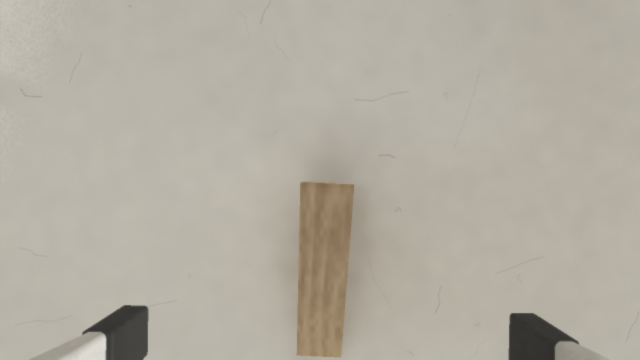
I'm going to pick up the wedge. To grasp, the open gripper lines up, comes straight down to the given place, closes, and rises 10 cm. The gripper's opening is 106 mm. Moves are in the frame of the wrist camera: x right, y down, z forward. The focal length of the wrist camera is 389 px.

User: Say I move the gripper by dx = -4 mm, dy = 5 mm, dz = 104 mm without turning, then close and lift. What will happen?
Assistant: It's held firmly, and lifts cleanly.

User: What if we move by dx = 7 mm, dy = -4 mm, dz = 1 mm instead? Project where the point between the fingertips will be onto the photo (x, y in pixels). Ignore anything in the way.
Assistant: (351, 321)

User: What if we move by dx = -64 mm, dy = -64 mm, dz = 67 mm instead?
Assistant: (187, 141)
